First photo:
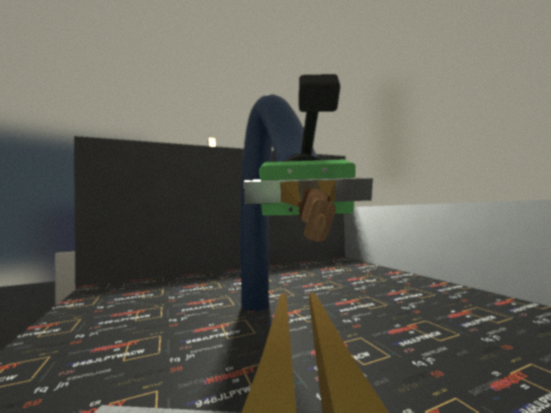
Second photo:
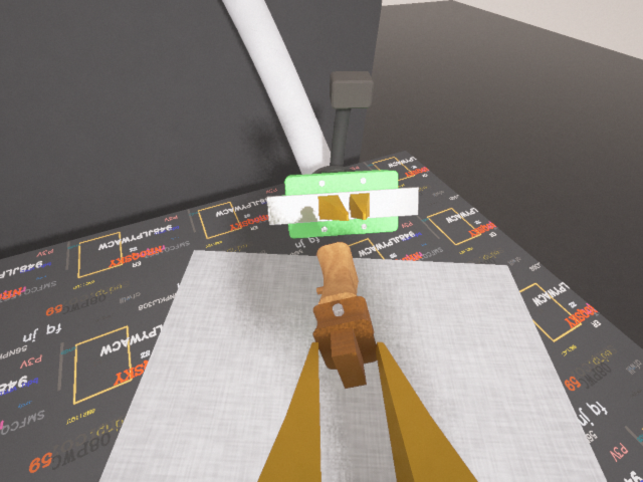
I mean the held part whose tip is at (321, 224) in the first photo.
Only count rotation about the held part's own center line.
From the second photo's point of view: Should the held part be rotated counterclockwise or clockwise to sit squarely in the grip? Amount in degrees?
Clockwise, 17.1°

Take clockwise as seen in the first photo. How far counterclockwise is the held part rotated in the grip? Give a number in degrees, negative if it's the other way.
-17.1
